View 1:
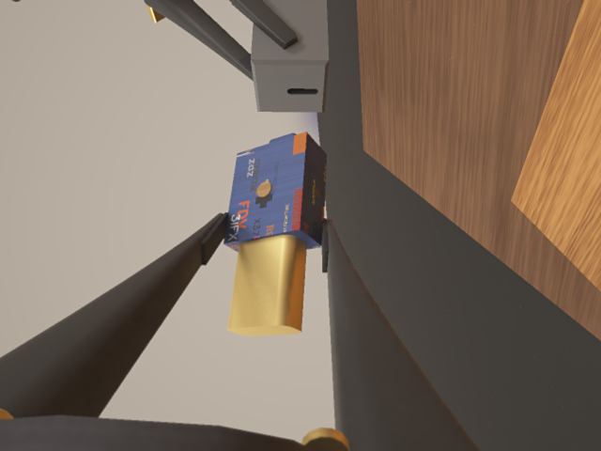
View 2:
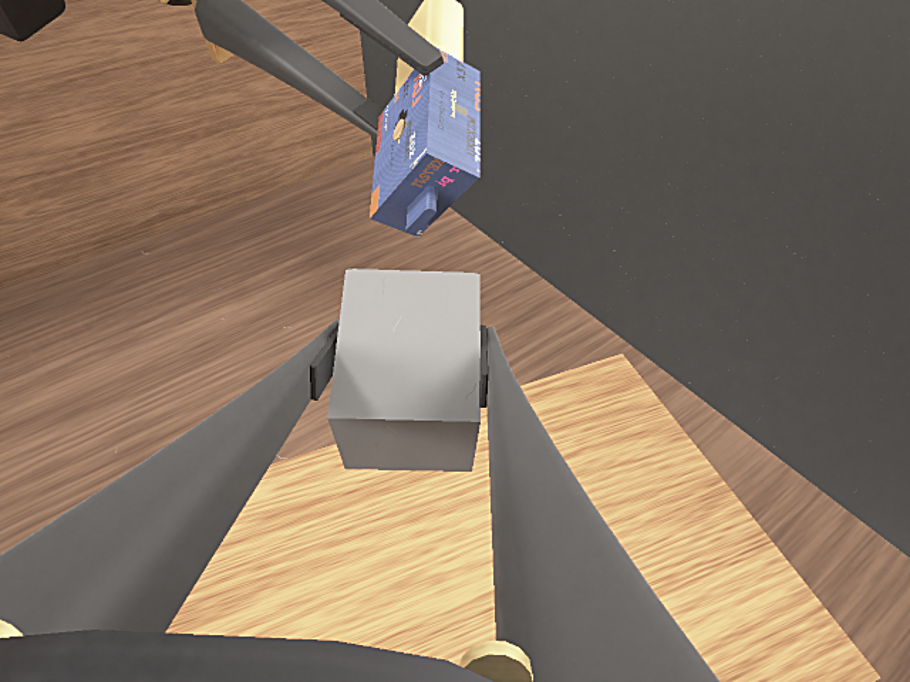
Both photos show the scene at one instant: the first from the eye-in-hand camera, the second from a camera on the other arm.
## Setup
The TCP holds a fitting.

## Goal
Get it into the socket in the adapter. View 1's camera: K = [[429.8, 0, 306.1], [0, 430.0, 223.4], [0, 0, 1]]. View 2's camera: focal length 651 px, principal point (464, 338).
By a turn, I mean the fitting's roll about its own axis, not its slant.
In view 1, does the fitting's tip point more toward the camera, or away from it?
away

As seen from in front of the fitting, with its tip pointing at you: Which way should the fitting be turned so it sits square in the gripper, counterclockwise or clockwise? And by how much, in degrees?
counterclockwise, 30.9°
